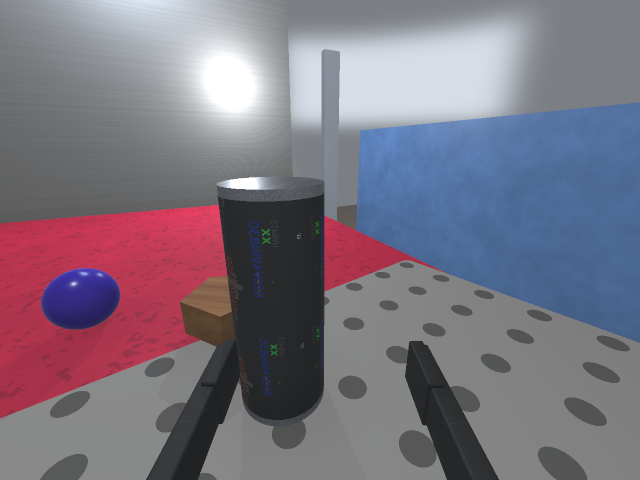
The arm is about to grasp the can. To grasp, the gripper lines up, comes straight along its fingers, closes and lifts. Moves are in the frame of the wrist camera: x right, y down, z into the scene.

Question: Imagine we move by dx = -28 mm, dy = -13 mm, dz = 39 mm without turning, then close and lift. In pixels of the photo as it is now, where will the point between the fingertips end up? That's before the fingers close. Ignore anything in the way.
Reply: (271, 304)

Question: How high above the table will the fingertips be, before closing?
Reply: 67 mm

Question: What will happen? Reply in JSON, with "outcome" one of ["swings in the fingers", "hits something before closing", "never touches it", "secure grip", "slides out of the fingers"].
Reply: {"outcome": "secure grip"}

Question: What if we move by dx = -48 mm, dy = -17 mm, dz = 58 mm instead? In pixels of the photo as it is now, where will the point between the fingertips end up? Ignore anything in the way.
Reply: (244, 290)

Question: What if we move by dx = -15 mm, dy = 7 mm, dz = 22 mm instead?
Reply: (291, 352)

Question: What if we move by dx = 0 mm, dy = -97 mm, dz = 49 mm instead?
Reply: (321, 160)
